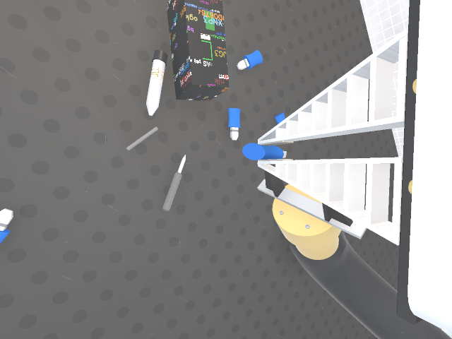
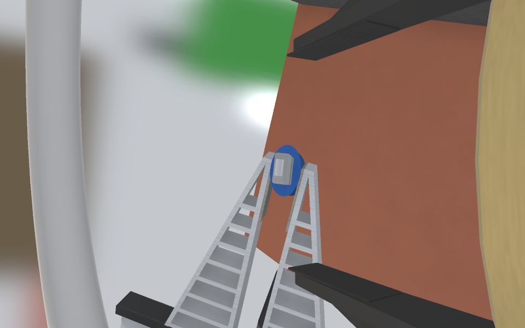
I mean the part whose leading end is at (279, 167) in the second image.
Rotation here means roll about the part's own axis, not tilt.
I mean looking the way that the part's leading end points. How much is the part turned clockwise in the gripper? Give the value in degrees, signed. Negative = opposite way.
10
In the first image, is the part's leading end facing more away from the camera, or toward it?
Away
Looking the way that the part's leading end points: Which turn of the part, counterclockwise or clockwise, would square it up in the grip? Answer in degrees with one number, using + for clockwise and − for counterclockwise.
-10
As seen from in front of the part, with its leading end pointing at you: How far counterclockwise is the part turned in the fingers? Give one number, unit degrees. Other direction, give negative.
10
